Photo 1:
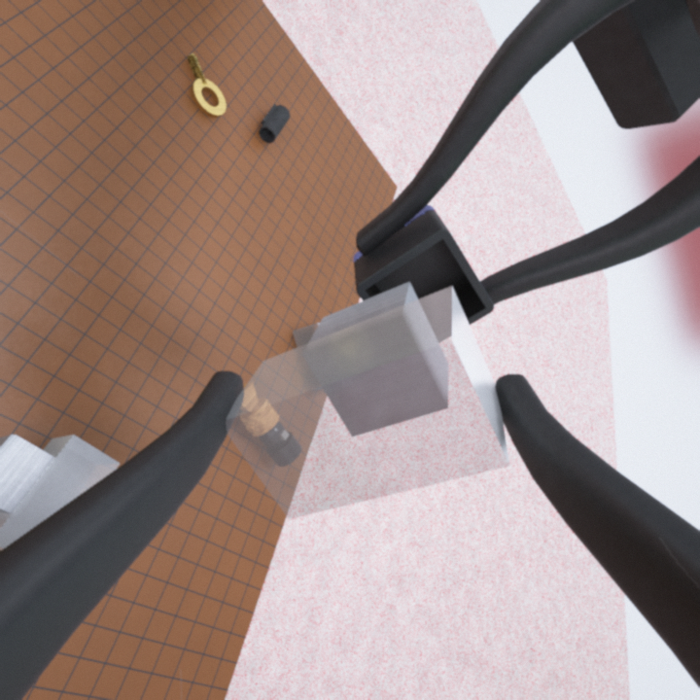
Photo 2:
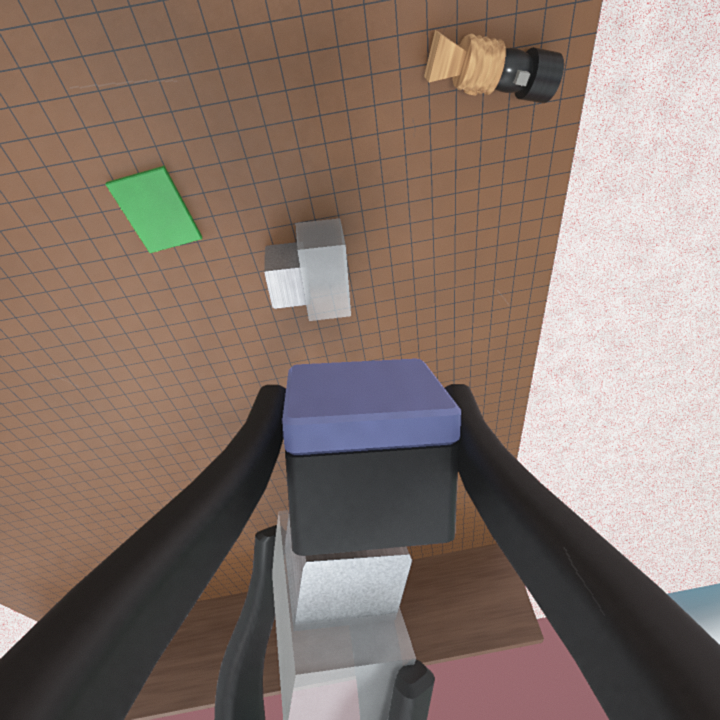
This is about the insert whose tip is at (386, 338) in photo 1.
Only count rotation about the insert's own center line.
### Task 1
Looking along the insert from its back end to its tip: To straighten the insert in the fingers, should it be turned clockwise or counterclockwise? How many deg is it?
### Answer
Clockwise, 27°
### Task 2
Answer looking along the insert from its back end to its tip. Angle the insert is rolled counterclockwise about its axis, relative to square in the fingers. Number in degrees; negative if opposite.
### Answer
27
